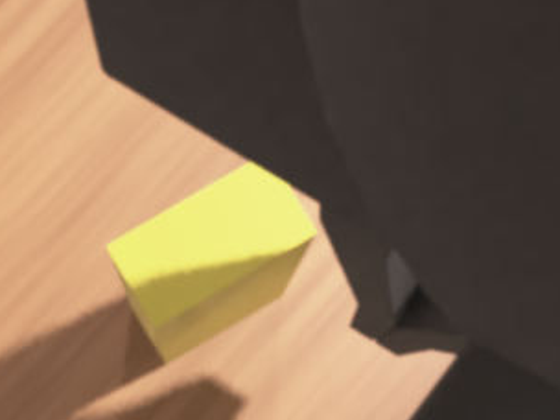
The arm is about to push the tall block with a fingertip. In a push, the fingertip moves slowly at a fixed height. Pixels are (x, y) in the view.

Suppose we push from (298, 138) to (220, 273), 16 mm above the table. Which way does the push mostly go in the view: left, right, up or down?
down

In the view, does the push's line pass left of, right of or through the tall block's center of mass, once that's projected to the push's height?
Through it

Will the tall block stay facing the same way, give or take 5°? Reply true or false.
true
